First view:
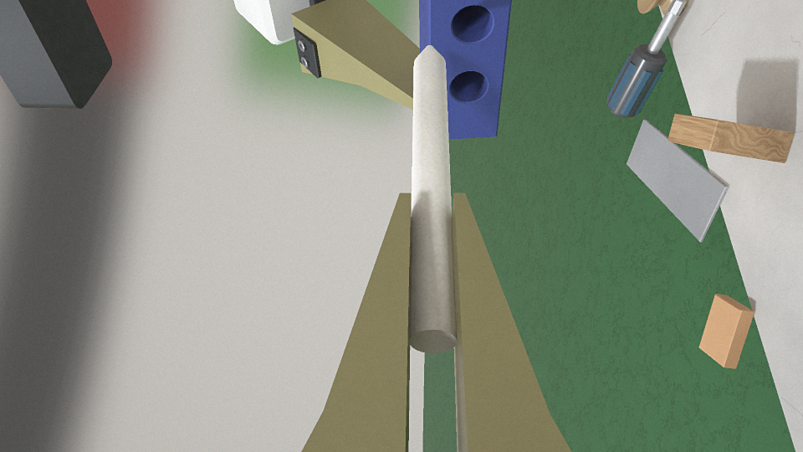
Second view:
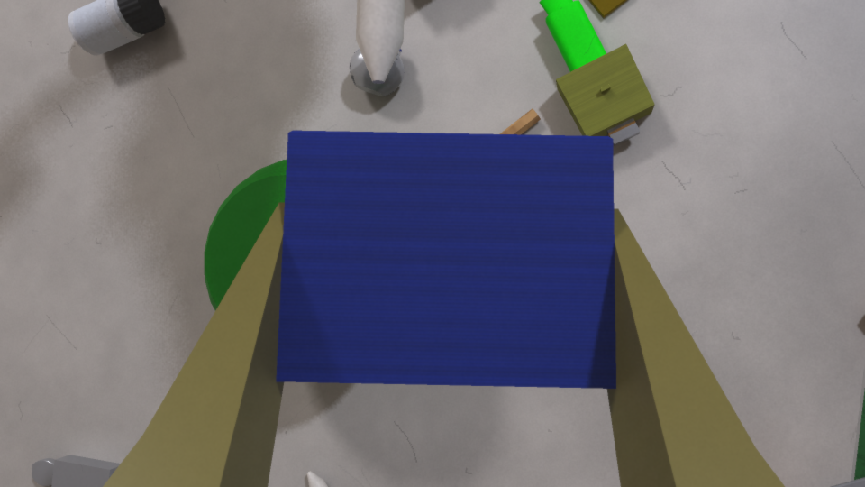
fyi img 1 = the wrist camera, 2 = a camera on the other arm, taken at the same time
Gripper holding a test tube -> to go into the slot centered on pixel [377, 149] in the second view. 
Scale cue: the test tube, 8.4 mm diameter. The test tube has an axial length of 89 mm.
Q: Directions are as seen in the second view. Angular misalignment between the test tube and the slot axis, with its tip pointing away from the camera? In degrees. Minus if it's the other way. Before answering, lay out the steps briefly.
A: Tip at [378, 82]
10 mm back along its center line: [380, 26]
If it were straight, that would be at [380, 27]
The difference has a component of 1.8 px nearer to the camera
At about 2.51 px/mm, that's 1.8 / 2.51 = 0.7 mm
Its rear end leans asin(0.7 / 10) = 4° that way, so its tip points further from the camera
=> +4

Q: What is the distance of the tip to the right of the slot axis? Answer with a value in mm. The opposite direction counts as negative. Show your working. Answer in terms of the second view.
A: Tip at [378, 82], slot at [377, 149]
Gap along the axis ≈ 8.7 mm
Pushed straight in, it lands at [376, 130]
Its miss has a component of 1.2 px to the left
Scale that way ≈ 5.47 px/mm
Offset = 1.2 / 5.47 = 0.2 mm
=> -0.2

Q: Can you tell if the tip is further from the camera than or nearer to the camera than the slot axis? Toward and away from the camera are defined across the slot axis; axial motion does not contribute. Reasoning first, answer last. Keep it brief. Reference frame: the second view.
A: The second view: tip at [378, 82], slot at [377, 149]
The first view: tip at [429, 48], slot at [472, 24]
Let g be the gap along the axis, d the offset away from the second view's camera, and s the offset to the right in the second view
s ≈ -0.2 mm
In the second view it looks 11.7 mm out along the axis: 0.97 g - 0.26 d = 11.7
In the first view it looks -12.5 mm across the axis (right is positive): 0.99 d - 0.15 s = -12.5
Solving: g = 8.7 mm, d = -12.7 mm
=> Nearer
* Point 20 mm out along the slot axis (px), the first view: [482, 67]
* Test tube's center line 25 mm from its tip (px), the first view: [430, 107]
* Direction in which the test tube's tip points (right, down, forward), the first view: [0.02, -0.76, 0.64]
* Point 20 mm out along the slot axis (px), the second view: [380, 50]
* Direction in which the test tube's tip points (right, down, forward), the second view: [-0.03, 1.00, -0.05]
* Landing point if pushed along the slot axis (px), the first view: [427, 30]

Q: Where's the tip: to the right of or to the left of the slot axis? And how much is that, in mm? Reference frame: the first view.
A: 12.6 mm left

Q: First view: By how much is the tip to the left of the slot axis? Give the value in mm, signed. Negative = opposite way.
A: +12.6
